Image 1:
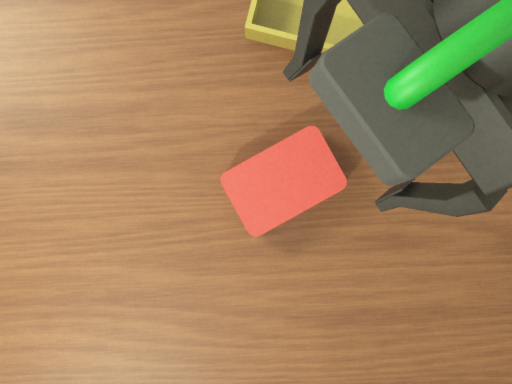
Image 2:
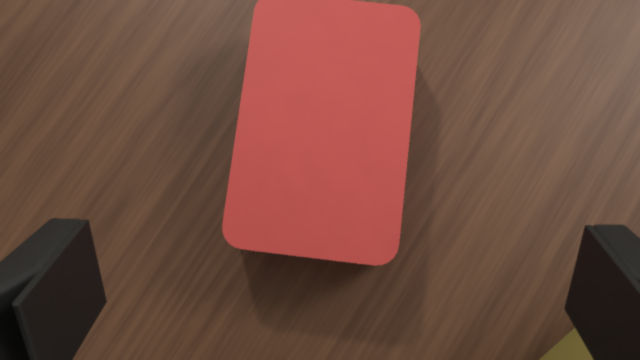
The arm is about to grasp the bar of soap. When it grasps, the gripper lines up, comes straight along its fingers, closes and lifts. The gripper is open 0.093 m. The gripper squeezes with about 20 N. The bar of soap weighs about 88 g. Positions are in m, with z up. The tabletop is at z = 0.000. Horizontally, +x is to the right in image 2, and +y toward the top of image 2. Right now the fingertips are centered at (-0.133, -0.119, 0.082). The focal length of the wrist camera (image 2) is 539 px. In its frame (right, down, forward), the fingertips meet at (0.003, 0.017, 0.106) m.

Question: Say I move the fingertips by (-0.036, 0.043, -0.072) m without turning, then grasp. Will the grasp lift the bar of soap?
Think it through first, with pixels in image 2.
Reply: Open fingertips: (92, 134) and (363, 136)
Their height above the table: 0.010 m
Way in: a finger hits the bar of soap at (388, 195).
Answer: No

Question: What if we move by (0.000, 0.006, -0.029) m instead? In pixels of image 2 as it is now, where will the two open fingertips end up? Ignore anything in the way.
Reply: (149, 237) and (520, 242)

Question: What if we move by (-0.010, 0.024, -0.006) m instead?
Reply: (74, 149) and (506, 152)

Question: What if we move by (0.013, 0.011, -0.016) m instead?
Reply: (186, 211) and (597, 216)
